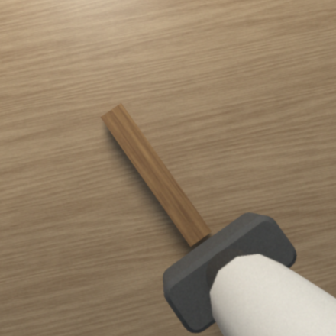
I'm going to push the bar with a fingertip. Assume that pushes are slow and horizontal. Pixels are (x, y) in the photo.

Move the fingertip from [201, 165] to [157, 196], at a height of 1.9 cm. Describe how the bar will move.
It slides, and turns clockwise by about 20° (seen from above).
